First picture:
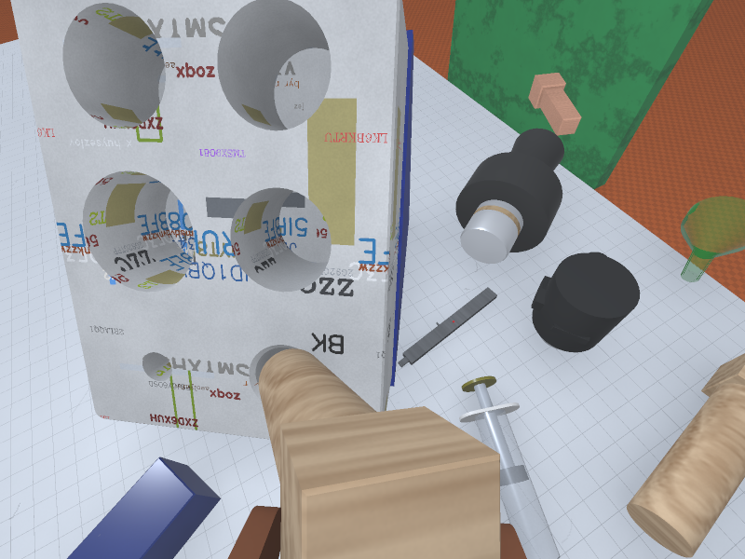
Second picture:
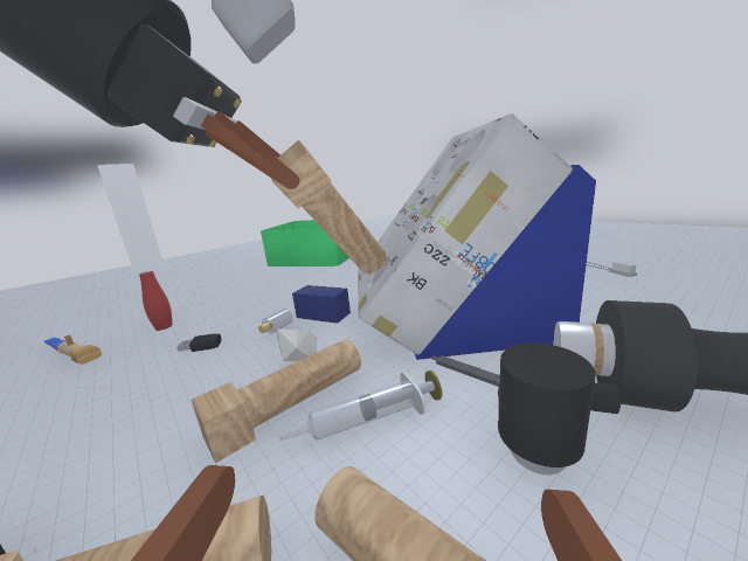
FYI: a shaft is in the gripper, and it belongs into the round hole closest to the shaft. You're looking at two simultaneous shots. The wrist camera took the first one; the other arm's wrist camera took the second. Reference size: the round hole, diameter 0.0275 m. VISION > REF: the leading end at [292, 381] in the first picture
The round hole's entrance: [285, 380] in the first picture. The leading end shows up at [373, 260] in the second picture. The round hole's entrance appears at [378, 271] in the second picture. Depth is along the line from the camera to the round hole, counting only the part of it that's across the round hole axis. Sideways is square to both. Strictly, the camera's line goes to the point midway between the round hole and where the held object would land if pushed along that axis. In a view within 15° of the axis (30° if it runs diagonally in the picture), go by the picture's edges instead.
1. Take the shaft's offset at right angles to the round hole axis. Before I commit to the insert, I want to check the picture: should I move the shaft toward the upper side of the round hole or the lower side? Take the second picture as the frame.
Move it toward the lower side in the picture.
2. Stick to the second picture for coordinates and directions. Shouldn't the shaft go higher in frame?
No
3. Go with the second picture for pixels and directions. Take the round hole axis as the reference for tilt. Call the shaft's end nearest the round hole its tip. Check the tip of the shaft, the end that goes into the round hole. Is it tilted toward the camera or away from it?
Away from it
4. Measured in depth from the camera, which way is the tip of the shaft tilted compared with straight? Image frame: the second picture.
Away from the camera
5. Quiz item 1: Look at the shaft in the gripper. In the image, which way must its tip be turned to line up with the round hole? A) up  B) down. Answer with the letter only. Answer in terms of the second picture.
A
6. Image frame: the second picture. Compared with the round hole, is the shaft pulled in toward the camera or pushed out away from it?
Pulled in
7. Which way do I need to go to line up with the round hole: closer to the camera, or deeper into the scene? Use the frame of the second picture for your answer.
Deeper into the scene.
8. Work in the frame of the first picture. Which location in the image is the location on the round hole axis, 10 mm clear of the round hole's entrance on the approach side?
[276, 393]
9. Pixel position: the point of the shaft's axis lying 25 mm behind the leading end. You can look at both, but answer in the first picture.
[303, 400]
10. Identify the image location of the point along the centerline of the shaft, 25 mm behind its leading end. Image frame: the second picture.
[356, 241]
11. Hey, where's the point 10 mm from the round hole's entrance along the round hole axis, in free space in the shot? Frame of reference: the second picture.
[368, 265]
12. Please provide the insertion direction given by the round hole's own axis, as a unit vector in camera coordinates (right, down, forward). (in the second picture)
[0.81, 0.54, 0.22]
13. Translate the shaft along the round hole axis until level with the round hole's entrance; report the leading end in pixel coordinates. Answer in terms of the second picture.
[383, 267]
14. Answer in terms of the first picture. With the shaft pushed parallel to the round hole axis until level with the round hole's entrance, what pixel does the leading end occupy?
[300, 367]
